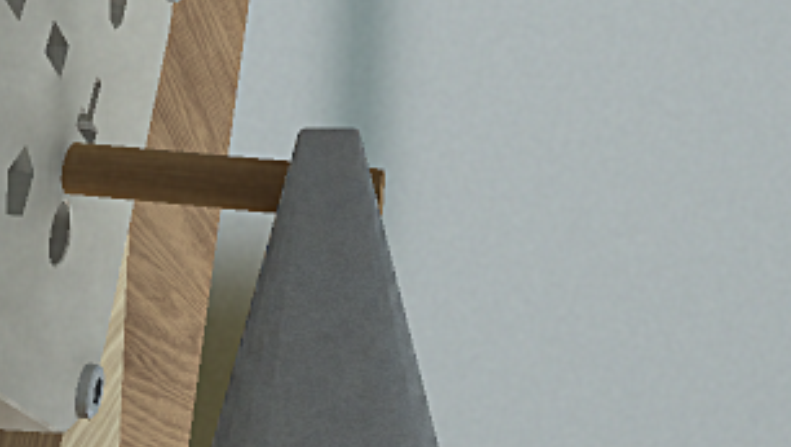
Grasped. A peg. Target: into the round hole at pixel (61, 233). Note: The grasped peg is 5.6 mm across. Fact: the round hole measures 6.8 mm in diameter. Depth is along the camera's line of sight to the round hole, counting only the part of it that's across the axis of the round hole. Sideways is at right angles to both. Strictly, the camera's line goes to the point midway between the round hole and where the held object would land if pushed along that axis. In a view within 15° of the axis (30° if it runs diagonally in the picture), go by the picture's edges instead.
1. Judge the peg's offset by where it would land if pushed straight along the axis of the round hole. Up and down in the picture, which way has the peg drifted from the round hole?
Up
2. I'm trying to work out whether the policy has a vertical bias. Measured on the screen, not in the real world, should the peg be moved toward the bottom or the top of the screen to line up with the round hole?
Bottom
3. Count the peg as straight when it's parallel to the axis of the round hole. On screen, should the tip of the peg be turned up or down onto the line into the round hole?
down
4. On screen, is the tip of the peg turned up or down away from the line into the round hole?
up
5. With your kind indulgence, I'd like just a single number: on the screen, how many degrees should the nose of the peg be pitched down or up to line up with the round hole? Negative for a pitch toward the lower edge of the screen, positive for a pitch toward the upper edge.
-2°
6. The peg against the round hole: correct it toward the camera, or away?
away
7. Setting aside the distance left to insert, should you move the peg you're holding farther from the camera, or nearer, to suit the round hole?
Farther
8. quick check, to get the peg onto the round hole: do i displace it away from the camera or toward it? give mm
away from the camera, 3.3 mm
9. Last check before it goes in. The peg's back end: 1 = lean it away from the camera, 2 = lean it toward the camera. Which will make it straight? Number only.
1
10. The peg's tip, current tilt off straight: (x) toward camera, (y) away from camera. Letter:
y
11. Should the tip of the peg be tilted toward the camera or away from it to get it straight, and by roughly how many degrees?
Toward the camera, 3°
